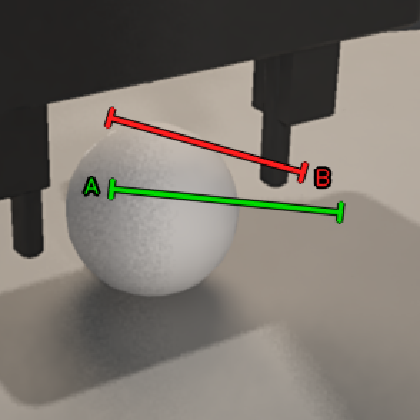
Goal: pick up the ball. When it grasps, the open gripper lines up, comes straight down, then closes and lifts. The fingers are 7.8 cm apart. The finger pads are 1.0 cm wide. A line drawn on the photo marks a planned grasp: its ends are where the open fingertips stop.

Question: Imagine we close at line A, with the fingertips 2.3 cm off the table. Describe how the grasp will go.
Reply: A finger hits the ball on the way in.
